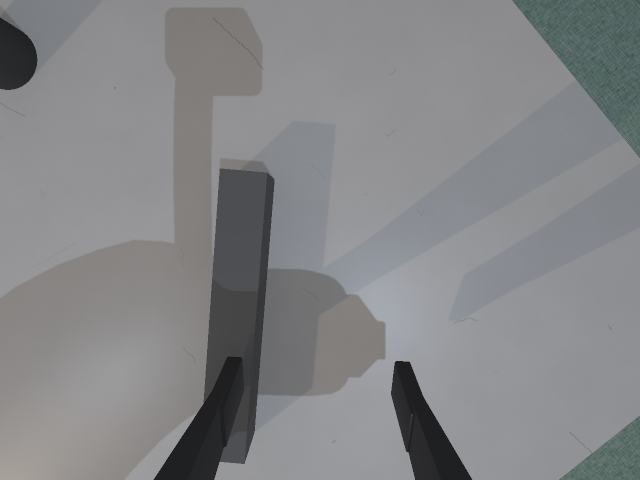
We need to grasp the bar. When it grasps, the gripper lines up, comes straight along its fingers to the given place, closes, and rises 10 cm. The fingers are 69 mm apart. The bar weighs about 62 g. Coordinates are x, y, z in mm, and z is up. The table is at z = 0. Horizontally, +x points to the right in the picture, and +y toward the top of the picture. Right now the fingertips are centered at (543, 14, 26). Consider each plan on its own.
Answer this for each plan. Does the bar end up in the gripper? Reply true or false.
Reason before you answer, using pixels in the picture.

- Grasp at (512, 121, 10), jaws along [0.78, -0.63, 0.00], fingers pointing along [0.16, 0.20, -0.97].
Open fingertips: (199, 104) and (309, 193)
Their height above the table: 10 mm
Way in: clear.
The fingers overlap it by 15 mm from their tips.
They meet a corner or a slope.
That's too steep for friction to hold.
Answer: false

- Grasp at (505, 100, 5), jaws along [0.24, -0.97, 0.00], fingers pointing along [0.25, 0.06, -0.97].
Open fingertips: (227, 126) and (261, 257)
Their height above the table: 5 mm
Way in: a finger hits the bar at (229, 280).
Answer: false

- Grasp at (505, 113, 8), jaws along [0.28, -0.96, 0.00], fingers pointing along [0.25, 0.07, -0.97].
Open fingertips: (221, 98) and (262, 231)
Their height above the table: 8 mm
Way in: a finger hits the bar at (232, 252).
Answer: false

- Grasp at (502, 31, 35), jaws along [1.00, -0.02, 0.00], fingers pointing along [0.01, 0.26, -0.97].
Open fingertips: (142, 345) and (302, 348)
Their height above the table: 35 mm
Way in: clear.
Between the pads: nothing. They close 11 mm short of it.
Answer: false

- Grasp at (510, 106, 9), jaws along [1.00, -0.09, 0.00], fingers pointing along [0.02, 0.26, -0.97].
Open fingertips: (182, 175) and (319, 187)
Their height above the table: 9 mm
Way in: clear.
The fingers overlap it by 16 mm from their tips.
Width at the pads: 21 mm
Once gripped, the pads press on it head-on.
Weight: about 62 g
Center of mass: (238, 313)
The pads can hold that.
Answer: true

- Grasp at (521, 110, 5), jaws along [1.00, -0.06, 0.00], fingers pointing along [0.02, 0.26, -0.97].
Open fingertips: (208, 170) and (342, 178)
Their height above the table: 5 mm
Way in: clear.
The fingers overlap it by 20 mm from their tips.
Width at the pads: 22 mm
Once gripped, the pads press on it head-on.
Weight: about 62 g
Center of mass: (238, 313)
The pads can hold that.
Answer: true
